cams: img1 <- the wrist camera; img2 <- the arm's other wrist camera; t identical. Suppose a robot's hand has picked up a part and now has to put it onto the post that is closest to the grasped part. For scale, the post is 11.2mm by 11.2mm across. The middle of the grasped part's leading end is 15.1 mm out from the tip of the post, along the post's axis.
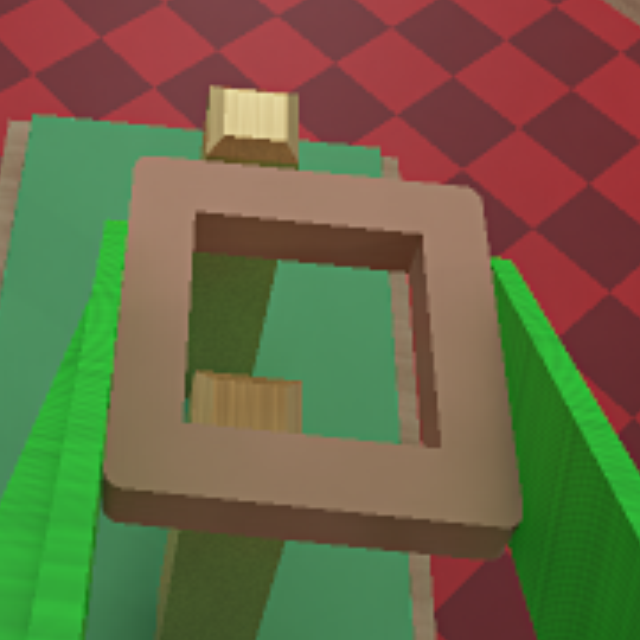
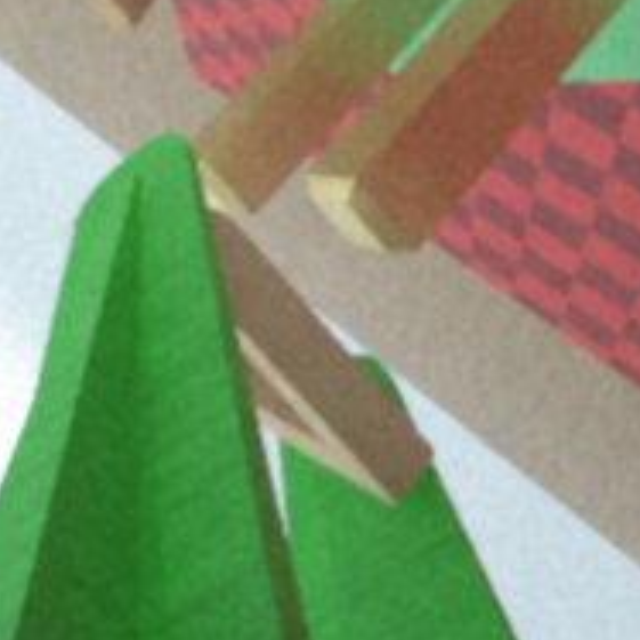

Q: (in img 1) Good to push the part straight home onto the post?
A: Yes. It's lined up and straight, so push it straight on.
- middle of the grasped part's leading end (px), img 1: (299,360)
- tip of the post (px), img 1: (249,416)
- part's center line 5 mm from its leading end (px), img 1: (307,331)
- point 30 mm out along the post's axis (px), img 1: (289,242)
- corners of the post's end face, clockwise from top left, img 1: (213,379), (286,386), (286,455), (210,447)
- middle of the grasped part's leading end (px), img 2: (256,305)
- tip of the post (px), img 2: (348,223)
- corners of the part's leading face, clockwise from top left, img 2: (104,182), (225,209), (443,458), (278,376)
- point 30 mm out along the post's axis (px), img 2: (173,424)
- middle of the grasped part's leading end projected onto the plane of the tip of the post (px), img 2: (342,206)
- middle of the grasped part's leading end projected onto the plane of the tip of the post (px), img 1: (278,440)

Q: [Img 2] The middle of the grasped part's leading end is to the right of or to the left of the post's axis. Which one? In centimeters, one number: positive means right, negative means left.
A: -0.17

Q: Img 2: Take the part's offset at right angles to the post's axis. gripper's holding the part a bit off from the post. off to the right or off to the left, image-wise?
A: to the left
